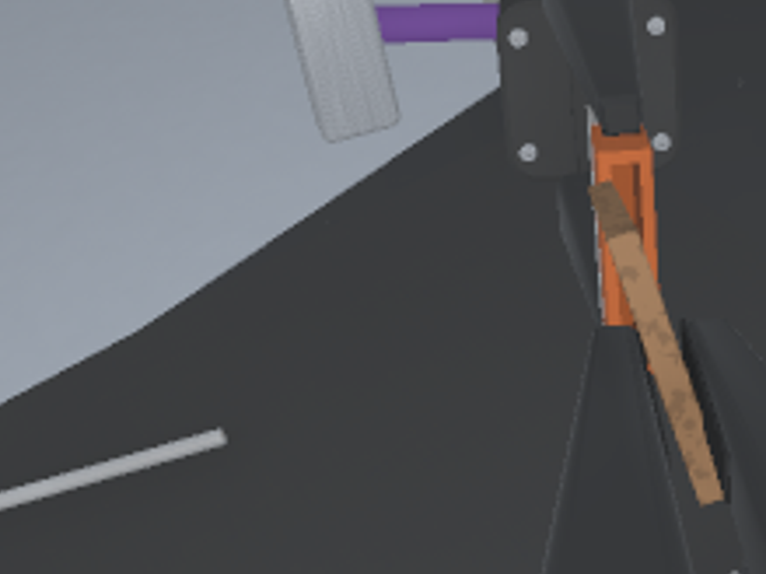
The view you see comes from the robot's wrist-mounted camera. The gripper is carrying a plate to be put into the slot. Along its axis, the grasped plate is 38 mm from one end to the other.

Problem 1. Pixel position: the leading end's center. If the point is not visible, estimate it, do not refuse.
(636, 289)
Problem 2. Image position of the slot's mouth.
(631, 268)
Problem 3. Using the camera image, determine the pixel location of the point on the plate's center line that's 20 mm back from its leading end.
(651, 327)
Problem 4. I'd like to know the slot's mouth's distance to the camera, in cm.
18.2 cm
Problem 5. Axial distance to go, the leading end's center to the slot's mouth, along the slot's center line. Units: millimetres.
8.2 mm
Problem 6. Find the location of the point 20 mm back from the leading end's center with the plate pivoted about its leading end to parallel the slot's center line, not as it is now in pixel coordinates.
(651, 351)
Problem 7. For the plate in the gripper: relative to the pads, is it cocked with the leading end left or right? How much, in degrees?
1° left
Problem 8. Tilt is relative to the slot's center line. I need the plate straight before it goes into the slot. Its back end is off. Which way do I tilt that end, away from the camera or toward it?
Away from the camera.
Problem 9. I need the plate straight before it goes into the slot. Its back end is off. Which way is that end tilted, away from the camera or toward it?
Toward the camera.
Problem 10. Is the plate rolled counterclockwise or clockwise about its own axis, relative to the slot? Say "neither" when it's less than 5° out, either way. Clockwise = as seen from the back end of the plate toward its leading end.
Counterclockwise
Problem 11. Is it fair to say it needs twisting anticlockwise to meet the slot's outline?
No
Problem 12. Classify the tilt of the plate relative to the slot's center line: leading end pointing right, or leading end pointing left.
Left
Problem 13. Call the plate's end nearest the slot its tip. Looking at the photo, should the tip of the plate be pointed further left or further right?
It should be pointed further right.
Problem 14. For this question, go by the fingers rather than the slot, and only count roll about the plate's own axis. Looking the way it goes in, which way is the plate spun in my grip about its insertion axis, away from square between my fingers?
Counterclockwise
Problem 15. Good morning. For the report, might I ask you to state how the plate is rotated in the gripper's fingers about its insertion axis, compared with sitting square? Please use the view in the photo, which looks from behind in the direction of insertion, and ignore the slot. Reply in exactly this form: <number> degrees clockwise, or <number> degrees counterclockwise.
15 degrees counterclockwise
